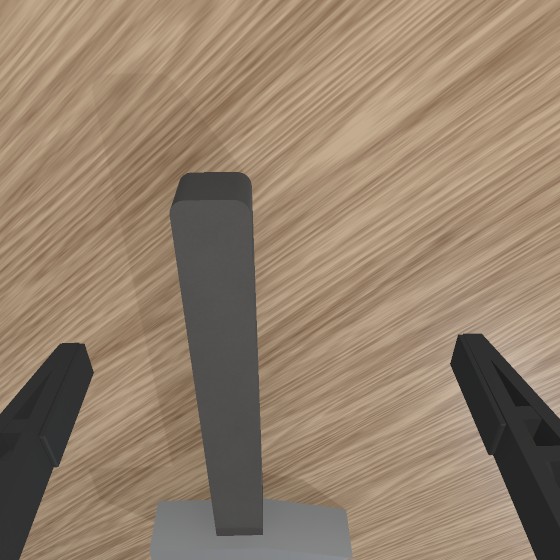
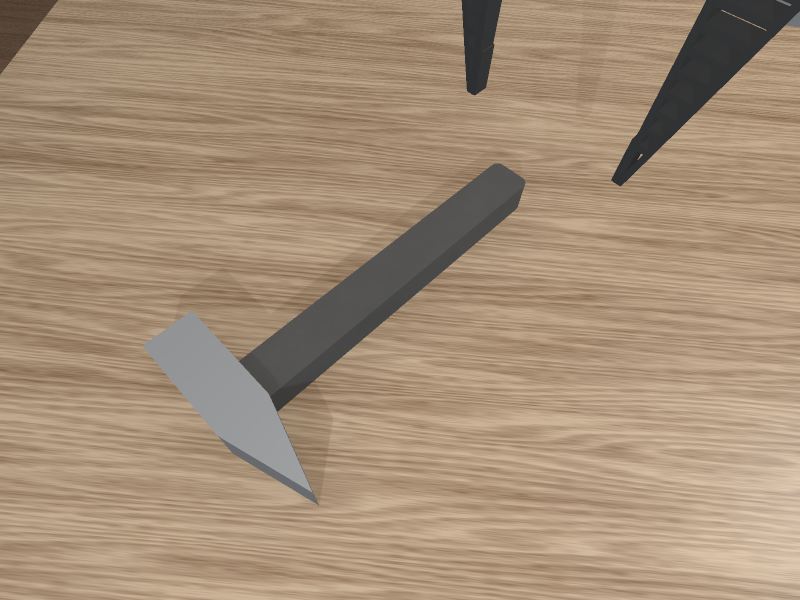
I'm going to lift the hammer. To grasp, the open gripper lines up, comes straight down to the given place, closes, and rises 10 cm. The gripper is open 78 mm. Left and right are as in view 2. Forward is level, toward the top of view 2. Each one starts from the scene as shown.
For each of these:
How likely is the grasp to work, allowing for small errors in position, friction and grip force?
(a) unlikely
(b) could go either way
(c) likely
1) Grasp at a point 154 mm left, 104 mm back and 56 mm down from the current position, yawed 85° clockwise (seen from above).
c
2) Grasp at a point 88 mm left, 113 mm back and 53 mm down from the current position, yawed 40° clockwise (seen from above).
a
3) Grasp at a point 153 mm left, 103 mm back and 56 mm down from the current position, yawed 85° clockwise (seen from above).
c
